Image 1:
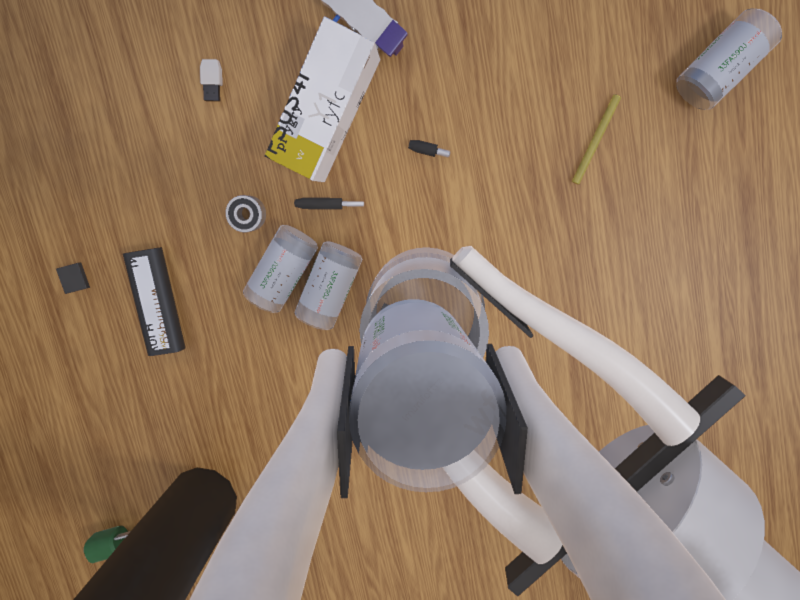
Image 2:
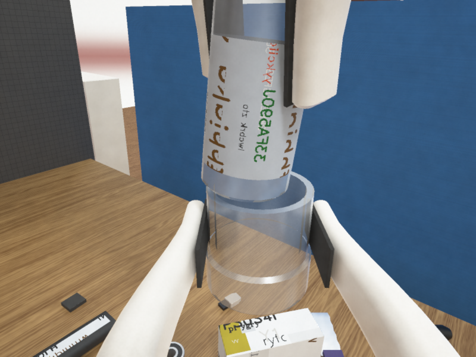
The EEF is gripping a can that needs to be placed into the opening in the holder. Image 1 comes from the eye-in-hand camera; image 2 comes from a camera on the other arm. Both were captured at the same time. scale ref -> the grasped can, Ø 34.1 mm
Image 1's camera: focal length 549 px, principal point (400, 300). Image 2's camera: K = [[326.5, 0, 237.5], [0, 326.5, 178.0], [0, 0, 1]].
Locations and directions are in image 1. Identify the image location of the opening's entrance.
(423, 332)
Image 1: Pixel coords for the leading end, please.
(413, 349)
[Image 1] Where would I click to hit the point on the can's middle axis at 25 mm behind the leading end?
(417, 369)
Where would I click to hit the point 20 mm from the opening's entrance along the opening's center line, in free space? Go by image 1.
(422, 351)
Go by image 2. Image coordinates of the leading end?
(244, 183)
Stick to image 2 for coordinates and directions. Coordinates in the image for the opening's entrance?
(259, 186)
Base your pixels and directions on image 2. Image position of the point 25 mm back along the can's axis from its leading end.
(252, 121)
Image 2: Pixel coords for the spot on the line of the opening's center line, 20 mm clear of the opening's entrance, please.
(261, 138)
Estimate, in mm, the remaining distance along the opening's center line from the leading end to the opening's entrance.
1.8 mm
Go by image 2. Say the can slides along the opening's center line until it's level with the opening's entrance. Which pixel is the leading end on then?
(244, 187)
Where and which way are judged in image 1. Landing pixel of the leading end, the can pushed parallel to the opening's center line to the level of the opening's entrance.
(413, 347)
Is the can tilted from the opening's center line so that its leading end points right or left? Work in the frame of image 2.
Left
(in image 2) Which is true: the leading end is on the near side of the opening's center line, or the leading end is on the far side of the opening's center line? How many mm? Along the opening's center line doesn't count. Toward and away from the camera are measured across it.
1.2 mm to the near side
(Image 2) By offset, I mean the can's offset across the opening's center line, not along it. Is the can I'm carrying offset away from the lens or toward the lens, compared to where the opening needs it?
It's offset toward the lens.
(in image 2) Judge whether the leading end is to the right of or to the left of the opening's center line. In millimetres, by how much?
6.2 mm left
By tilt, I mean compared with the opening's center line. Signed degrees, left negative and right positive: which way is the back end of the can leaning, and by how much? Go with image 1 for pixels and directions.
+5°
